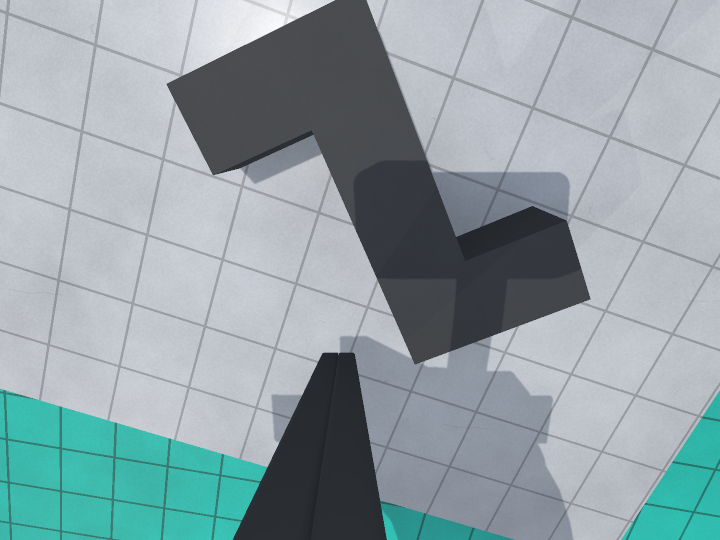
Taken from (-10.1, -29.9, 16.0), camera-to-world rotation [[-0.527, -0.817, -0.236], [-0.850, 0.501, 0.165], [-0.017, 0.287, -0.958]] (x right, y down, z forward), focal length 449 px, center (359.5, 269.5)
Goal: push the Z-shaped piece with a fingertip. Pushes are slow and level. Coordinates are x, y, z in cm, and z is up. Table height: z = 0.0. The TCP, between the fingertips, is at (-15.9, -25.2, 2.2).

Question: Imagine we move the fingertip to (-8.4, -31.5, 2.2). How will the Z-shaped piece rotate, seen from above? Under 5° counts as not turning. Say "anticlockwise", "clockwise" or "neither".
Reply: clockwise

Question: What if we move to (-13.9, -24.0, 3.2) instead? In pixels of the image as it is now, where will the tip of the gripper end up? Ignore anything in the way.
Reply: (271, 346)

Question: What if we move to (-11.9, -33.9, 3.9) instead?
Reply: (538, 109)
